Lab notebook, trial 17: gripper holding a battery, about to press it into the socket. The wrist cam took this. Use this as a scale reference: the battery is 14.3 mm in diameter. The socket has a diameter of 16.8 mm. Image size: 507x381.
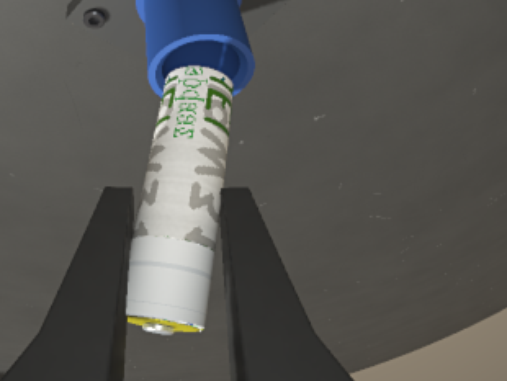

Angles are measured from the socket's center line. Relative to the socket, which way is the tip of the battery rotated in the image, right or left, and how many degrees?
Right, 15 degrees
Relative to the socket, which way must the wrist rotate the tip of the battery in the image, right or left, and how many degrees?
Left, 15 degrees
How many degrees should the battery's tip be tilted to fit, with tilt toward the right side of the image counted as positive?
-15°
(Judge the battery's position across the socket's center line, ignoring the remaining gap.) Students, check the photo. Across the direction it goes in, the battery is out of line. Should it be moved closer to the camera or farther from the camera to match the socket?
Closer
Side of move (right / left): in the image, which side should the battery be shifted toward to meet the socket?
Right
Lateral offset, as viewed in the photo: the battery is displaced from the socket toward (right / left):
Left
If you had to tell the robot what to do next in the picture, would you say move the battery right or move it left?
I'd say move it right.
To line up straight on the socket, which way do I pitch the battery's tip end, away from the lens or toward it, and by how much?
Away from the lens, 5°
